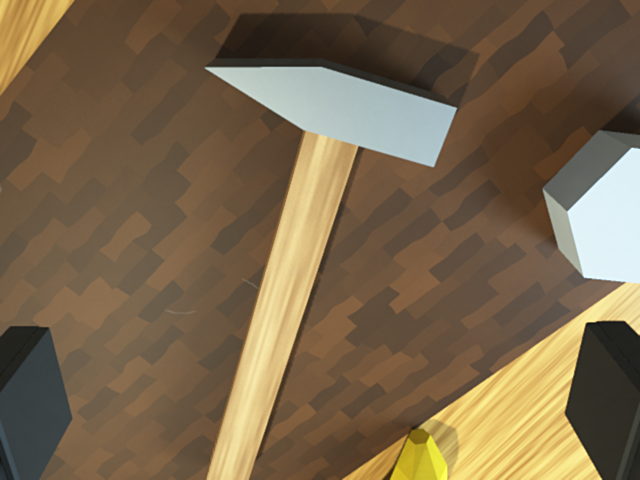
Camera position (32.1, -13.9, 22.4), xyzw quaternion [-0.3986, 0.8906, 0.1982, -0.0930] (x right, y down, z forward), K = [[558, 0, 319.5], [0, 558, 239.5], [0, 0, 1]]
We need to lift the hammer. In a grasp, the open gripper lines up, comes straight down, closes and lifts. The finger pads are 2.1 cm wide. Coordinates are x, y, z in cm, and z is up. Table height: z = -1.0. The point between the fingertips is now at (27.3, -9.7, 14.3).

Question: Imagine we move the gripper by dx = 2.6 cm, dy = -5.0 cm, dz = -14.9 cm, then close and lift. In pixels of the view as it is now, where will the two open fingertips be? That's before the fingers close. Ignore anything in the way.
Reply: (247, 10) and (488, 9)

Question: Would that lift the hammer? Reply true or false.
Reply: false

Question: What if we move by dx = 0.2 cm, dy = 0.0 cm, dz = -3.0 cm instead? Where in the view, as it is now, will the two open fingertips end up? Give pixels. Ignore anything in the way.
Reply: (109, 284) and (514, 280)
